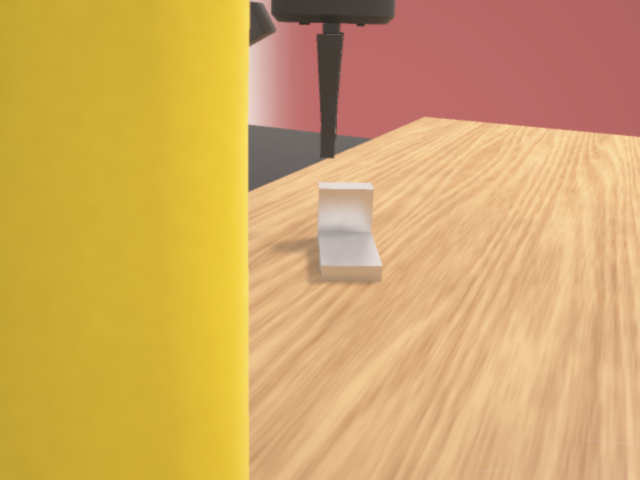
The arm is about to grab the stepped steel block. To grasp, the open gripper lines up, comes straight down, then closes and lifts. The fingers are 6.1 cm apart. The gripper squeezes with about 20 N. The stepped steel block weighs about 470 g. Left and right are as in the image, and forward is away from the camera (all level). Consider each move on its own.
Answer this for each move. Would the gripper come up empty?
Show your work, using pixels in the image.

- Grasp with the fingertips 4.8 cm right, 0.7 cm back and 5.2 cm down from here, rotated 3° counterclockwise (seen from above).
Open fingertips: (386, 206) and (396, 233)
Their height above the table: 2.2 cm
Way in: clear.
Between the pads: nothing. They close 1.0 cm to the side of it.
Answer: Yes.

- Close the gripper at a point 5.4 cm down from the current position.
Open fingertips: (325, 231) and (328, 205)
Their height above the table: 1.9 cm
Way in: clear.
The fingers overlap it by 2.5 cm from their tips.
Width at the pads: 1.7 cm
Once gripped, the pads press on it head-on.
Weight: about 470 g
Center of mass: (346, 232), 2.4 cm horizontally from the middle of where it's gripped
The pads can hold that.
Answer: No.

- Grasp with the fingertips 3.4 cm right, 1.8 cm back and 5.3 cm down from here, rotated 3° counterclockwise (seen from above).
Open fingertips: (370, 211) and (378, 239)
Their height above the table: 2.0 cm
Way in: clear.
The fingers overlap it by 2.4 cm from their tips.
Width at the pads: 1.7 cm
Once gripped, the pads press on it head-on.
Weight: about 470 g
Center of mass: (346, 232), 2.7 cm horizontally from the middle of where it's gripped
The pads can hold that.
Answer: No.
